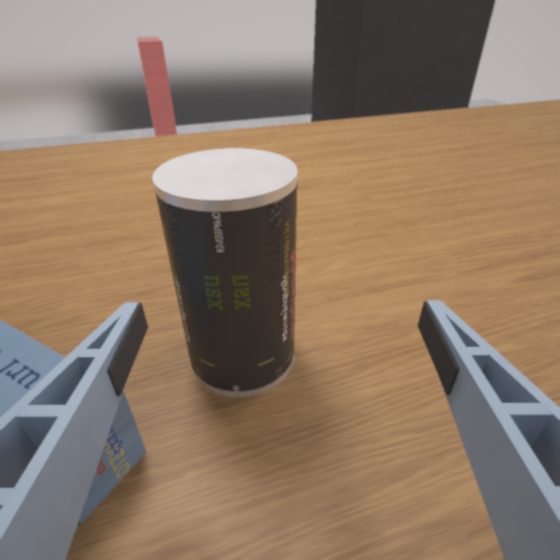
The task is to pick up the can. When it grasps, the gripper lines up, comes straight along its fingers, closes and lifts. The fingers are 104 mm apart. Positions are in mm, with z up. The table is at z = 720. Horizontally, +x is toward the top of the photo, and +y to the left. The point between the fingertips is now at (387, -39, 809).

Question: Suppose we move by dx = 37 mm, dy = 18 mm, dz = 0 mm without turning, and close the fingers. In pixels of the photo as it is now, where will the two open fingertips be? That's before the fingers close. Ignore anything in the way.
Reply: (127, 262) and (356, 260)

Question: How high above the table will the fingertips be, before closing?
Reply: 89 mm

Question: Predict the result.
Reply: A finger catches its edge, and pushes it aside.

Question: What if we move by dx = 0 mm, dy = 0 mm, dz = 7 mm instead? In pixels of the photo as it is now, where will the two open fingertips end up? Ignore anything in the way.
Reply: (141, 299) and (424, 297)

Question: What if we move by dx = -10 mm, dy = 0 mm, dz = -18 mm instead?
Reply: (147, 369) and (418, 368)

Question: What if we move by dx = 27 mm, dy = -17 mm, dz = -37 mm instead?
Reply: (210, 335) and (422, 334)

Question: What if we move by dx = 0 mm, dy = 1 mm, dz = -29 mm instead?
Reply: (158, 366) and (405, 365)
